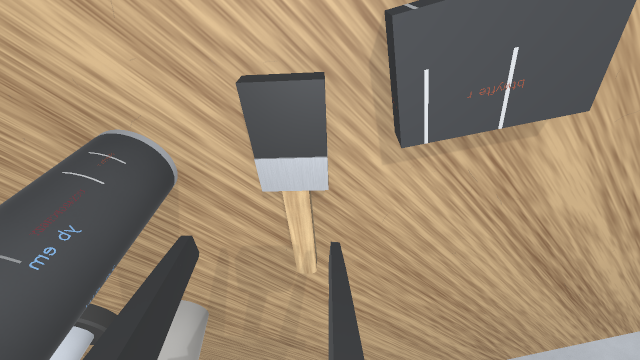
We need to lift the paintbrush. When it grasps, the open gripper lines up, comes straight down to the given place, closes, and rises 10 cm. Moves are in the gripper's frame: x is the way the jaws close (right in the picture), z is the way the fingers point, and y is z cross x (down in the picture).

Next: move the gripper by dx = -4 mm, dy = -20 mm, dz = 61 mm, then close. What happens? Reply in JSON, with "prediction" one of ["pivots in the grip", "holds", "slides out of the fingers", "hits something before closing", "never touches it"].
{"prediction": "hits something before closing"}

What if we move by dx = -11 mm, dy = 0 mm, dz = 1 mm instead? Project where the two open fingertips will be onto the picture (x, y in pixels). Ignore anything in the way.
(172, 242) and (306, 247)

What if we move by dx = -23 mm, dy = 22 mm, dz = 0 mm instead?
(162, 267) and (283, 273)

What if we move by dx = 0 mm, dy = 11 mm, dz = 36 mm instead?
(224, 206) and (328, 210)

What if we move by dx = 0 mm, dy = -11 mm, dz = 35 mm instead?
(216, 178) and (330, 183)

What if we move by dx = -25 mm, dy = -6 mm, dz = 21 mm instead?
(160, 200) and (281, 206)

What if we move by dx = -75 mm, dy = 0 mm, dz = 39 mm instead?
(94, 183) and (202, 188)
